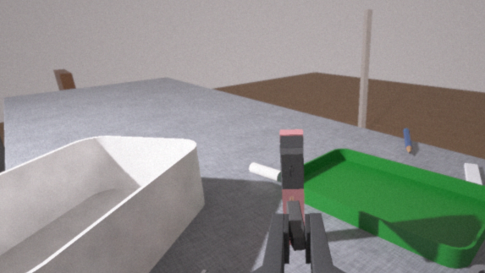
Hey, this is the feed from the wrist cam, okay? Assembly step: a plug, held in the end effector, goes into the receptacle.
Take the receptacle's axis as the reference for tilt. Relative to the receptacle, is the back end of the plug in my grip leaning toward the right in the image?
Yes
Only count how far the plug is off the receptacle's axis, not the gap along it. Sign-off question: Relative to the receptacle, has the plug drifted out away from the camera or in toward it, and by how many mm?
Out away from the camera, 1.2 mm
